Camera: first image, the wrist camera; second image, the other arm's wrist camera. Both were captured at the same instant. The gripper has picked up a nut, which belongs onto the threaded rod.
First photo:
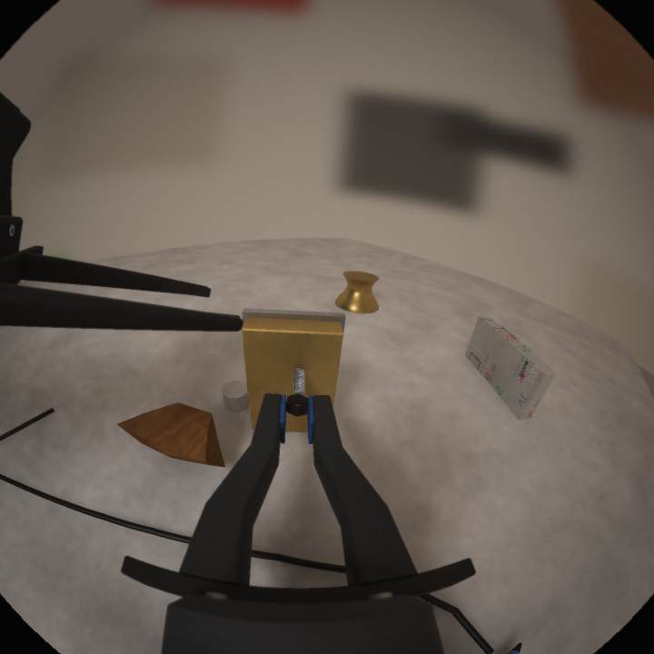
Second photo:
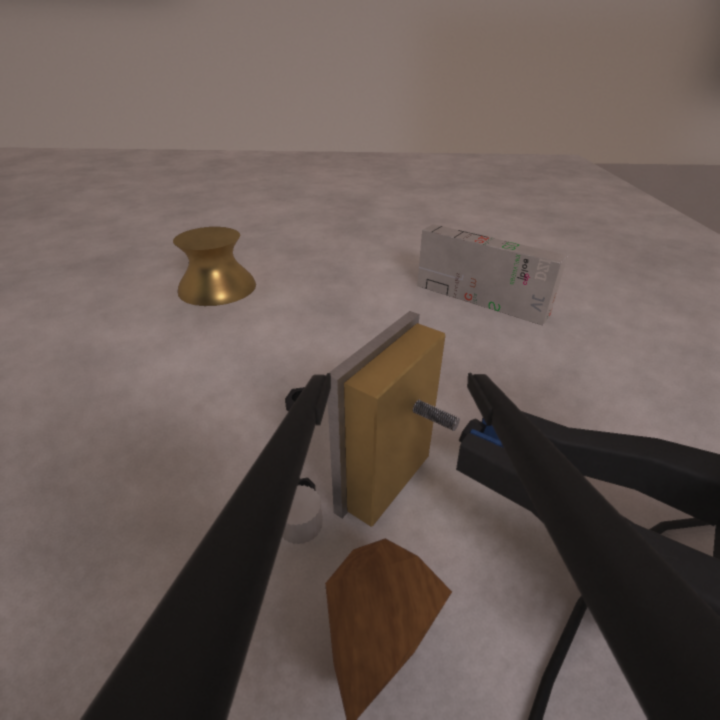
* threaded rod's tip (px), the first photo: [299, 395]
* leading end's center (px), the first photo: [298, 400]
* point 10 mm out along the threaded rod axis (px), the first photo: [299, 410]
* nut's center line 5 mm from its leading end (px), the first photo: [296, 409]
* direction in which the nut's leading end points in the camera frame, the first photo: [0.04, -0.55, 0.83]
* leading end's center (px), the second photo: [466, 429]
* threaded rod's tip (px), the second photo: [456, 424]
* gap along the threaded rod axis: 4.4 mm
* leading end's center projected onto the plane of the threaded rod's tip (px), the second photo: [456, 424]
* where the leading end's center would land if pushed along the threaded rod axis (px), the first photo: [298, 394]
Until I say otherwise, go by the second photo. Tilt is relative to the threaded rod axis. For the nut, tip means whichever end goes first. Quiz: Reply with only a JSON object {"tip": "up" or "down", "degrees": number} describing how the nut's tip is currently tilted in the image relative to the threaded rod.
{"tip": "up", "degrees": 10}
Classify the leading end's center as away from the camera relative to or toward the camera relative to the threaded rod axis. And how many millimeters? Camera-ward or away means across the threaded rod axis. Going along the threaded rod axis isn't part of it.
toward, 0.7 mm
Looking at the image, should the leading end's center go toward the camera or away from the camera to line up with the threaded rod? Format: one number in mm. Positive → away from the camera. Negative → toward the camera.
0.7
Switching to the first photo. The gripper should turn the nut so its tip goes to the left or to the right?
So the tip goes to the left.
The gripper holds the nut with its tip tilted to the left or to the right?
The tip is tilted to the right.
